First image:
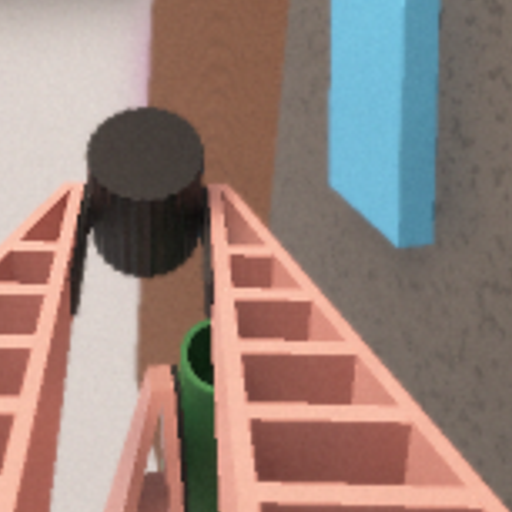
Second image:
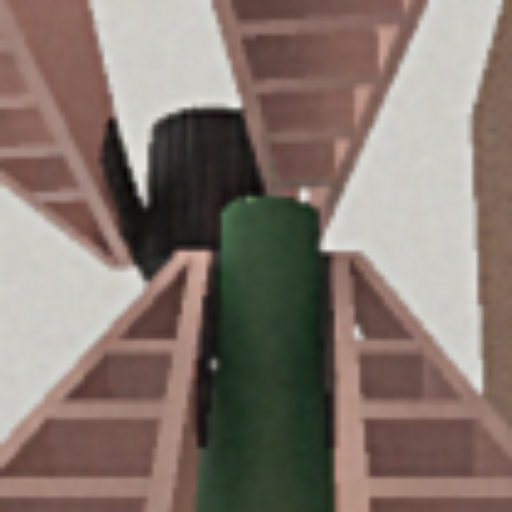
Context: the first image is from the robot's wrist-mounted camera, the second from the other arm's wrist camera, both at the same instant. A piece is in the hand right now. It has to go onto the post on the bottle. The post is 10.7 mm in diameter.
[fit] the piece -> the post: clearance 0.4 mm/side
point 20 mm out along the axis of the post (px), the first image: (226,269)
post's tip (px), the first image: (219,354)
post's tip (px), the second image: (271,213)
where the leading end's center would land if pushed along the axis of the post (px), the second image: (209,276)
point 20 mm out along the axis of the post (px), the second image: (273,48)
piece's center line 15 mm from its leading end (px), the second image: (214,158)
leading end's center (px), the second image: (209,275)
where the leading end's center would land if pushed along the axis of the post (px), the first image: (146,229)
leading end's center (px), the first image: (146,228)
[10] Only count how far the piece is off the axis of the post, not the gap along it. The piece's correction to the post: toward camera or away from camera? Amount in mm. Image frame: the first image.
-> Toward camera, 19.1 mm.
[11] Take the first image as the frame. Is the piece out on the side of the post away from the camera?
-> Yes
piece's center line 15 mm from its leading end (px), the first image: (145,166)
